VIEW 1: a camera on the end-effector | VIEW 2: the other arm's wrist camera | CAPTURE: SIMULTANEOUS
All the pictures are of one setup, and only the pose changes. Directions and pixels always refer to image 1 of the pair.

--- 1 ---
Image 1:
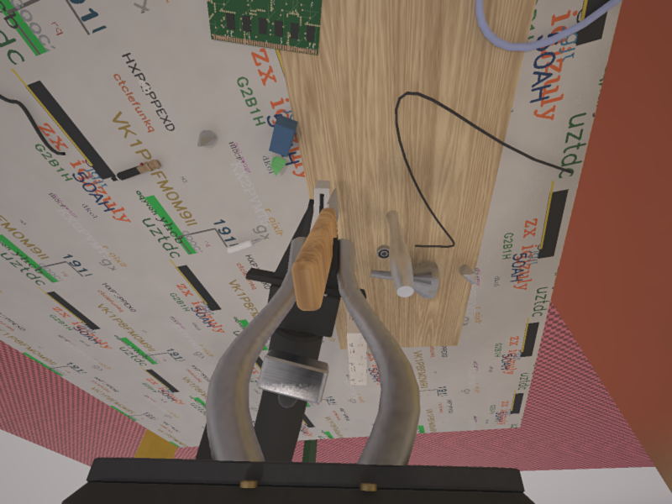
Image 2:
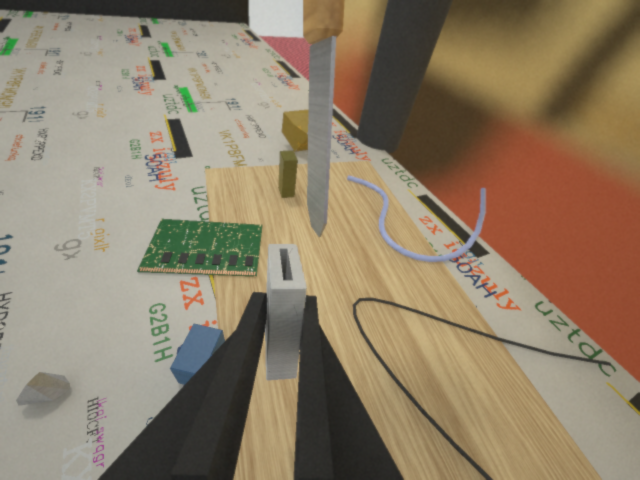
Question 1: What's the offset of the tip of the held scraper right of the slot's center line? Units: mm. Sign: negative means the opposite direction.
12
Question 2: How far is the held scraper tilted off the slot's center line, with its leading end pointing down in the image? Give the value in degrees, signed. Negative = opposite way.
0
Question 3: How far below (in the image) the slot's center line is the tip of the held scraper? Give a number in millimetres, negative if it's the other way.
-8
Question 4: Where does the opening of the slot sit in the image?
(321, 208)
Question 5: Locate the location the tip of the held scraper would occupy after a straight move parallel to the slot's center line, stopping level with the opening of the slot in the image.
(337, 198)
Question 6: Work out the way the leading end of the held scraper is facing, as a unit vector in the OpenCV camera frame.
[0.07, -0.34, 0.94]
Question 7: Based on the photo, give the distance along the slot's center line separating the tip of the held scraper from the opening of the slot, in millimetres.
10 mm

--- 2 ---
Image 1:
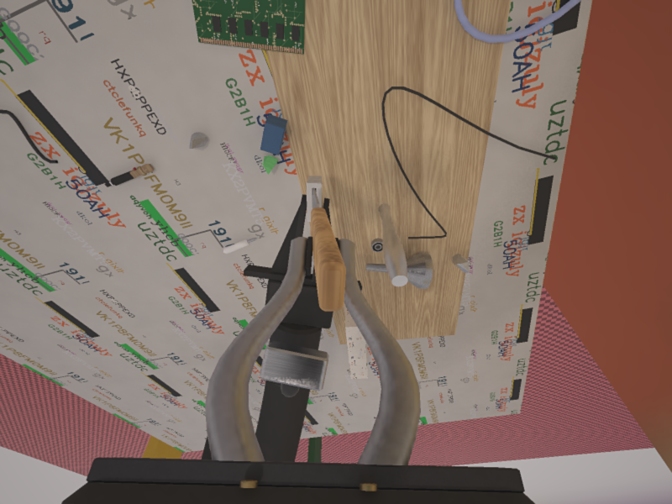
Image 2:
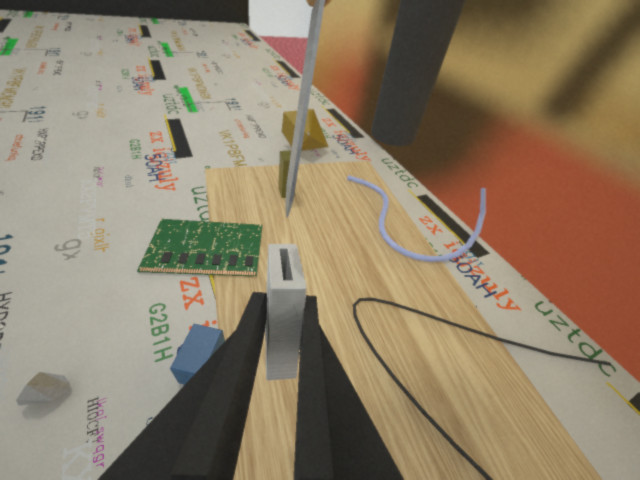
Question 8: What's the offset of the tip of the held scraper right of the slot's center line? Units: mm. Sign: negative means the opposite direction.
0
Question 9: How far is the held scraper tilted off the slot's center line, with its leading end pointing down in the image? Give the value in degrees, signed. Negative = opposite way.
0
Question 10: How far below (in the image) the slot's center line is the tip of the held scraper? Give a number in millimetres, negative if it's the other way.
-6
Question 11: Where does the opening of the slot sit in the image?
(314, 202)
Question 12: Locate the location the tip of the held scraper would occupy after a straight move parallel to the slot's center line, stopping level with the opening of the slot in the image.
(313, 195)
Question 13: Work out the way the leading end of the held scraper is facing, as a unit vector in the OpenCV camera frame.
[-0.11, -0.35, 0.93]
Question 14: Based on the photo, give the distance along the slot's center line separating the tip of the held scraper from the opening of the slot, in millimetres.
18 mm
